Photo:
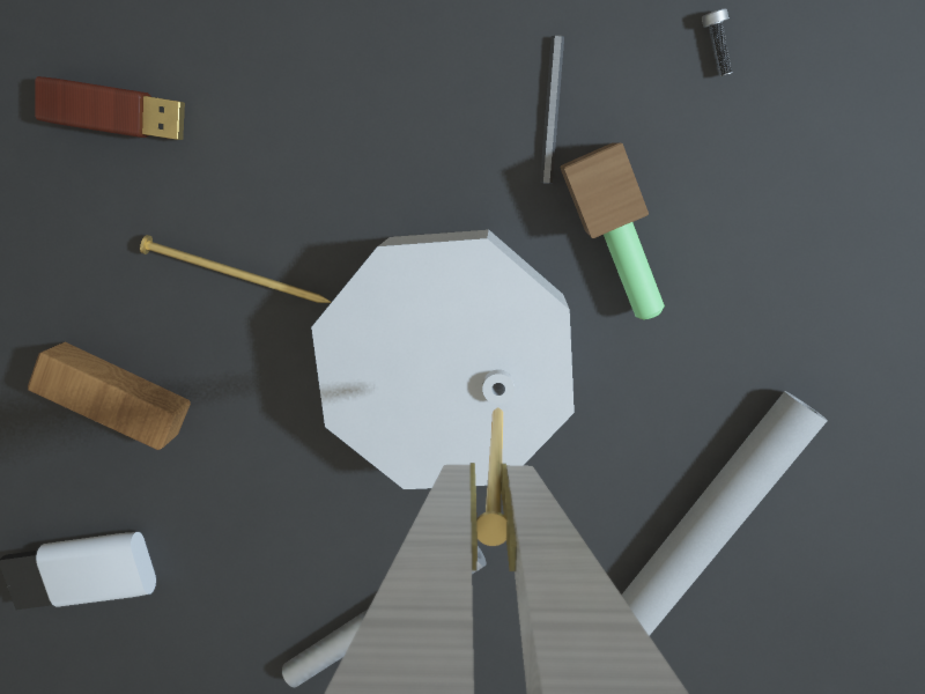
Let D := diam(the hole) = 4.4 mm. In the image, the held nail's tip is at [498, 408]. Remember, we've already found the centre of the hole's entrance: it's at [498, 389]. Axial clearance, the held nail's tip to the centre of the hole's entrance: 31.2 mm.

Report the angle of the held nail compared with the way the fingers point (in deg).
3 degrees
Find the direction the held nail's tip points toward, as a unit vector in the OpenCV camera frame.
[0.06, -0.26, 0.96]
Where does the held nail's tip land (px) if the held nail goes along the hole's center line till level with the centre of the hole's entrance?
[498, 374]
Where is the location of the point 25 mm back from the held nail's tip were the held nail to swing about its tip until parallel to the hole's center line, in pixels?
[497, 443]
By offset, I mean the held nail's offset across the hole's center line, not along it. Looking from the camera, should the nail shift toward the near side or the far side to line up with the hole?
Far side
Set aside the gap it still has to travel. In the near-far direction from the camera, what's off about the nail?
It's too near the camera.
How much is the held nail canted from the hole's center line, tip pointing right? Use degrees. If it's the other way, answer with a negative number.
1
